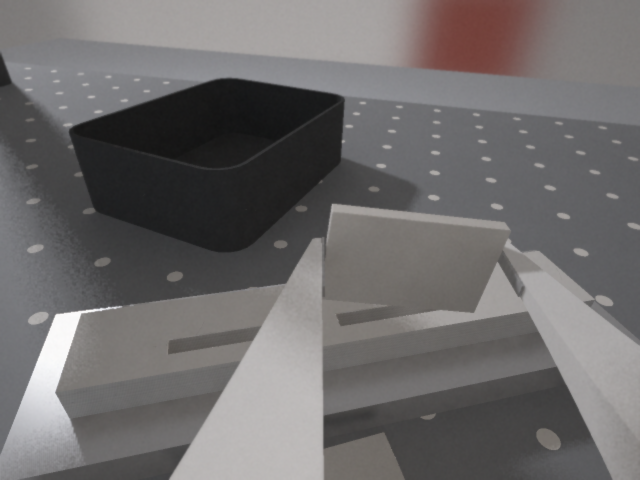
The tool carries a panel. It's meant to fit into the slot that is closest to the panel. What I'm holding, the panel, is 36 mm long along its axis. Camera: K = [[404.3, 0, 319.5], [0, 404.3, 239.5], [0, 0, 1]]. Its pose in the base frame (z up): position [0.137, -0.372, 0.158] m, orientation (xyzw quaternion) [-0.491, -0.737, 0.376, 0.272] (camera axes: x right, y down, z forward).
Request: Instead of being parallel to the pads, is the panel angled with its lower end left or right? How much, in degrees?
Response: 7° left
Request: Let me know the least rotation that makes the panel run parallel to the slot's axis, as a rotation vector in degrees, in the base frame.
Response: [4, 3, 0]
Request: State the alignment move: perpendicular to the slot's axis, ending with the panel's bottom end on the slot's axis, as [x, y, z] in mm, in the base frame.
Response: [-23.4, 0.8, 0.0]
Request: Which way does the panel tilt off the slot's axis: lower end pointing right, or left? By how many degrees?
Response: 5° left
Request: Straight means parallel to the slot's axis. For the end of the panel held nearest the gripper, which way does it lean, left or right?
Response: right
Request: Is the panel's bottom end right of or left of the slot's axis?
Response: left
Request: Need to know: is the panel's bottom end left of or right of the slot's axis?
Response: left
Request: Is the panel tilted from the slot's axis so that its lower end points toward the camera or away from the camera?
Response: toward
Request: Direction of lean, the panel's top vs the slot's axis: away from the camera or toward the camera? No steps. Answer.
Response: away
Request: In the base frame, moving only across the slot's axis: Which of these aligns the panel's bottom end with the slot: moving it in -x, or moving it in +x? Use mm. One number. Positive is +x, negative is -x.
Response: -23
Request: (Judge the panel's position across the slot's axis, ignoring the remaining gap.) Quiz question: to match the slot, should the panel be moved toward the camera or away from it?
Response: Away from it
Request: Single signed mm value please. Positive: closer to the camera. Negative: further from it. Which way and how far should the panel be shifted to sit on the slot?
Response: -23
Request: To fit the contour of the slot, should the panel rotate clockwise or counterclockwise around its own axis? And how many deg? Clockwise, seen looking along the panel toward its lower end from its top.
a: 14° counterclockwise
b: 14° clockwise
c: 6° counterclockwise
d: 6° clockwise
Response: a
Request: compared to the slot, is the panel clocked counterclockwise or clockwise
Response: clockwise
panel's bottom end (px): [396, 301]
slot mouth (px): [401, 309]
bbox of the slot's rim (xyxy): [336, 294, 465, 325]
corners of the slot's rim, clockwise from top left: [336, 313], [457, 294], [465, 305], [340, 325]
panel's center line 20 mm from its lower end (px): [409, 257]
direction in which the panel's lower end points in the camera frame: [-0.12, 0.83, 0.55]
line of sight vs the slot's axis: 47°
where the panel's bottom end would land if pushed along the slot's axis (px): [387, 347]
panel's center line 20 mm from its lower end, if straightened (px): [404, 257]
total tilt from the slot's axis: 5°
